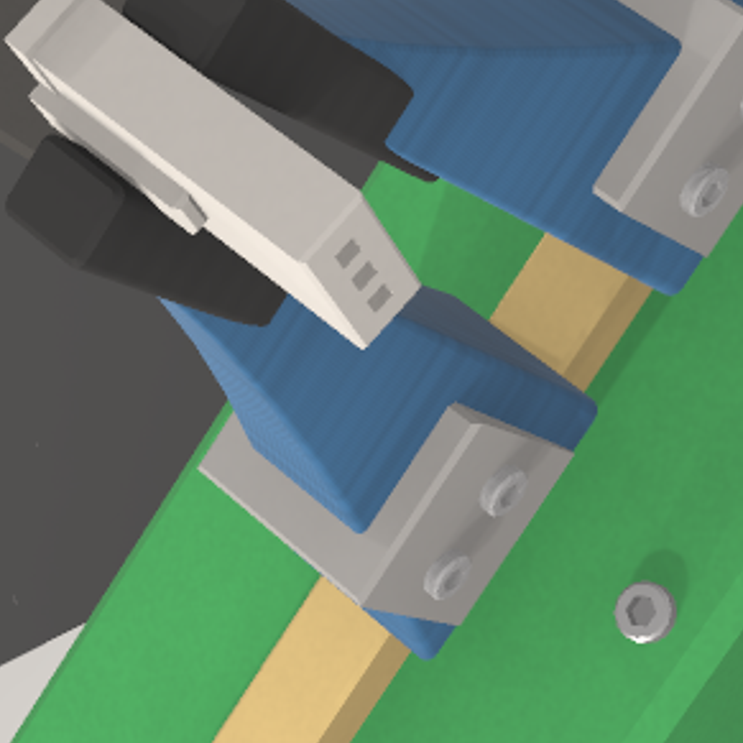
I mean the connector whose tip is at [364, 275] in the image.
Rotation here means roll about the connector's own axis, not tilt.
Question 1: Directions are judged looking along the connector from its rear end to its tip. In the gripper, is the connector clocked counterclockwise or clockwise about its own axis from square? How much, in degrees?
counterclockwise, 17.8°

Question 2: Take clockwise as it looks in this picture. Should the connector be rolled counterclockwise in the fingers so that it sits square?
yes

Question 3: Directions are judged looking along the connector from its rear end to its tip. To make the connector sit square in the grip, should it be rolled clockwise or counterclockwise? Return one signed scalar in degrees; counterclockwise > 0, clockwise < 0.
-17.8
